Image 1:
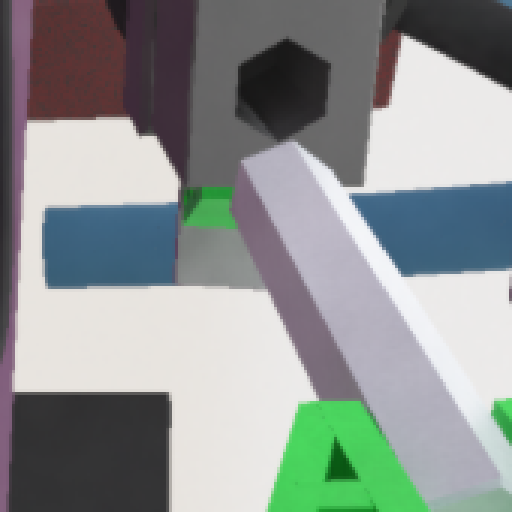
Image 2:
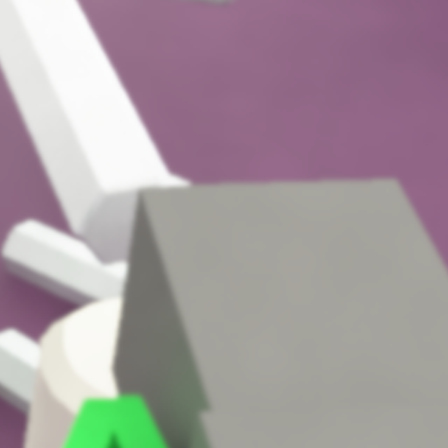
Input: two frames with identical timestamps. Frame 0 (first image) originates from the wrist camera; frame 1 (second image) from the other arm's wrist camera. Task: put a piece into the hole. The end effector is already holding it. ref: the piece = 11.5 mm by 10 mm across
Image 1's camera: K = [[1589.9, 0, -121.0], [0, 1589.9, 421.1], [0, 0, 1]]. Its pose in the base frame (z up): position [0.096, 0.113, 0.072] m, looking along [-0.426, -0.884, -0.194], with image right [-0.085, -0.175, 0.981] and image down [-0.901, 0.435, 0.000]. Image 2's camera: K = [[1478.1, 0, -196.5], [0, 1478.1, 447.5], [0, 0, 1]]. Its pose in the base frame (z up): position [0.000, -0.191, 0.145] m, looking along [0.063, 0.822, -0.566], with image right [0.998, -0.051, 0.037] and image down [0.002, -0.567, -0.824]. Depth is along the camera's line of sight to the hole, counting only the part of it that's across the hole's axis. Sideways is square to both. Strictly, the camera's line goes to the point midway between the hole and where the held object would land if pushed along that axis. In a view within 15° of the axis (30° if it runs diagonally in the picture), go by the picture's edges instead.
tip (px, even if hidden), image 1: [279, 188]
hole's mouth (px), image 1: [282, 90]
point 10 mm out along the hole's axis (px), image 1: [301, 110]
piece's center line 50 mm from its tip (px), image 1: [406, 415]
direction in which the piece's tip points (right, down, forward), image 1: [0.01, -0.50, 0.87]
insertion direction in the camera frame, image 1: [0.03, -0.40, 0.91]
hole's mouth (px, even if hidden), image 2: [244, 276]
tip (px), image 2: [132, 225]
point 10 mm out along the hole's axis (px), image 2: [221, 215]
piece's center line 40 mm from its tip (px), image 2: [37, 30]
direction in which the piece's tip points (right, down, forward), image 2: [0.12, 0.69, -0.71]
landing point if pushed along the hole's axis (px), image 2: [154, 296]
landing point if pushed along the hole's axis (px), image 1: [258, 160]
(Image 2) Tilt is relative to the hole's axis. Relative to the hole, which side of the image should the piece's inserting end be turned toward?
Left
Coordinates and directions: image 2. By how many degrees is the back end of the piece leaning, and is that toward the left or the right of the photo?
5°, toward the left.
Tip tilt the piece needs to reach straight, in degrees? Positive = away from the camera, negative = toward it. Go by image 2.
-3°
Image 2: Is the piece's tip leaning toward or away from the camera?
It's leaning away from the camera.
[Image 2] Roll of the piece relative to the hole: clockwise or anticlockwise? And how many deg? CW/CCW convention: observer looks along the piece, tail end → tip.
clockwise, 7°
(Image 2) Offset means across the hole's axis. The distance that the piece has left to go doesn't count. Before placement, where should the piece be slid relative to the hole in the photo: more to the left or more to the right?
It should be slid more to the right.
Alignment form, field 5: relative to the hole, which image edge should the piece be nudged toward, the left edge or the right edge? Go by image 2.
Right edge
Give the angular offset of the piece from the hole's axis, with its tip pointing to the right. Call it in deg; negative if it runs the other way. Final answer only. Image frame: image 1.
-1
